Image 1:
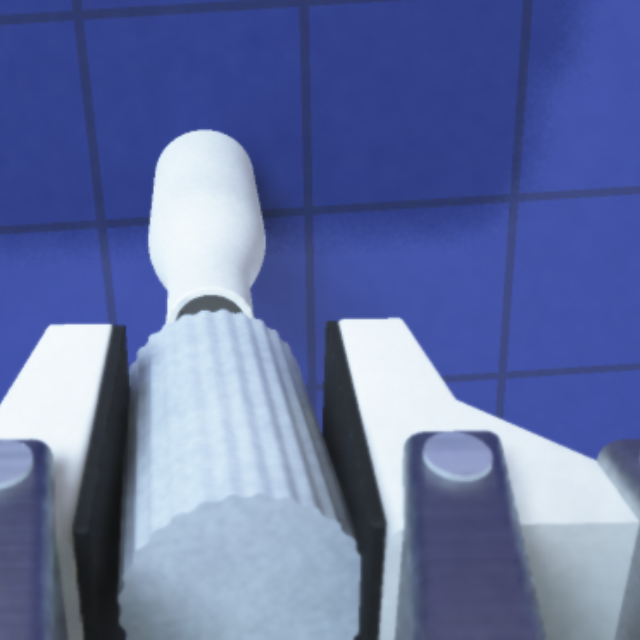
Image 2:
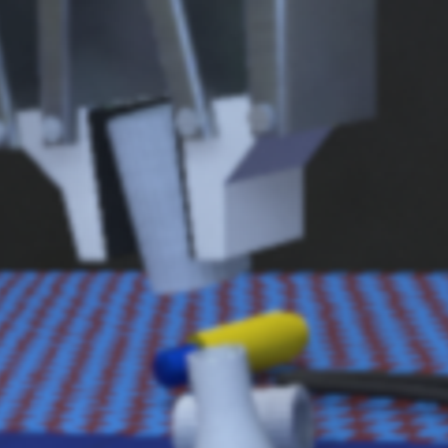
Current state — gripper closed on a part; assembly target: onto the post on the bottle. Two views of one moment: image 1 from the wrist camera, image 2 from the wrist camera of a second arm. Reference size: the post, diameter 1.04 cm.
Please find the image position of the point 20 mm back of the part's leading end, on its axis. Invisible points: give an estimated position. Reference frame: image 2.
[173, 170]
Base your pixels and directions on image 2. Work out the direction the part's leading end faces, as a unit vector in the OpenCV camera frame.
[0.21, 0.95, 0.21]
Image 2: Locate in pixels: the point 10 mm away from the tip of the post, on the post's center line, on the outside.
[206, 298]
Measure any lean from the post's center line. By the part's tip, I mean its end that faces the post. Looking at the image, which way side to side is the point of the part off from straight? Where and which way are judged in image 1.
Left
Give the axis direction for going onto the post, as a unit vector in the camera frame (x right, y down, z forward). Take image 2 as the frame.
[0.14, 0.97, 0.18]
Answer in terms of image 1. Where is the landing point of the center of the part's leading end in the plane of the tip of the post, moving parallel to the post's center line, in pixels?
[211, 324]
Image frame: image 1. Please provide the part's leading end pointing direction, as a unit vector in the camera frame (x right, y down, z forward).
[-0.08, -0.30, 0.95]
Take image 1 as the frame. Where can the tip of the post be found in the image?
[210, 327]
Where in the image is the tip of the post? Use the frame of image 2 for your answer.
[216, 352]
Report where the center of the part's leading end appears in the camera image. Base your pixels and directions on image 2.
[201, 278]
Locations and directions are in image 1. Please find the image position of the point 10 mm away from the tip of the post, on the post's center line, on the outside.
[212, 372]
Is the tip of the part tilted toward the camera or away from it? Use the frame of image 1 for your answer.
away
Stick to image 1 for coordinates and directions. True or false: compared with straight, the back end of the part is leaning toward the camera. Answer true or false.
true
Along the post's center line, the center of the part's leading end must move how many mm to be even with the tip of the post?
13.8 mm
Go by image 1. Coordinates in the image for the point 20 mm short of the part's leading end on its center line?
[231, 509]
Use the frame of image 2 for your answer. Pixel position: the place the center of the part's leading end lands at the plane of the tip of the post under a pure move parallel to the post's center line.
[214, 352]
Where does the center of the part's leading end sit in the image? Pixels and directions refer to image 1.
[214, 389]
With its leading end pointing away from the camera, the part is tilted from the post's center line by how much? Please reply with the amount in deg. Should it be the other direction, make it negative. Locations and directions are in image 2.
1.0
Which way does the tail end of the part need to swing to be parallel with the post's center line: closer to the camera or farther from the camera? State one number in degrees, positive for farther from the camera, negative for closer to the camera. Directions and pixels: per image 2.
1.0
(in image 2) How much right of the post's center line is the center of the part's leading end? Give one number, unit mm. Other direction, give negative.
-0.3
